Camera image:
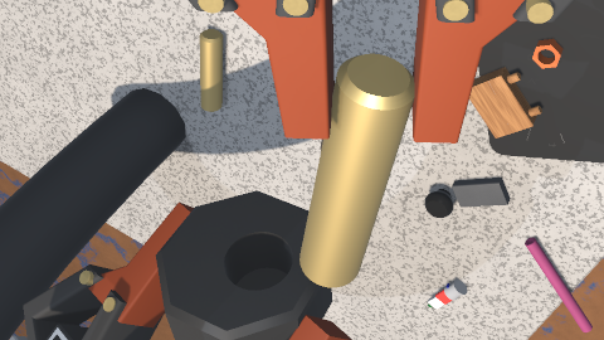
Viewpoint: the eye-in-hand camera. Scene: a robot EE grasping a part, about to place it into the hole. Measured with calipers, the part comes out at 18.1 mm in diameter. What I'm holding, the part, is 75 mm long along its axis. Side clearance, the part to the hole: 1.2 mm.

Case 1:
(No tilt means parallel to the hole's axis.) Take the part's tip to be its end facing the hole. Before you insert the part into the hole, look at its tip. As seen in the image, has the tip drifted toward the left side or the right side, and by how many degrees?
The left side, 9 degrees

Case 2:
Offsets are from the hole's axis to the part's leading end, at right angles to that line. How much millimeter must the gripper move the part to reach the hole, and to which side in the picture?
20.7 mm to the left

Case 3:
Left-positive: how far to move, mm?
20.7 mm

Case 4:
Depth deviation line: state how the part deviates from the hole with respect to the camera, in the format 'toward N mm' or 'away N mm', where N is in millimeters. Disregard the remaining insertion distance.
toward 5.5 mm

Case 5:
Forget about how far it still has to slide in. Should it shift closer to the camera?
No

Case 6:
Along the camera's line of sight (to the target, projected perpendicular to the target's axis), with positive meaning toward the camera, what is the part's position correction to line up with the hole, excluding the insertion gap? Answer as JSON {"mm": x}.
{"mm": -5.5}
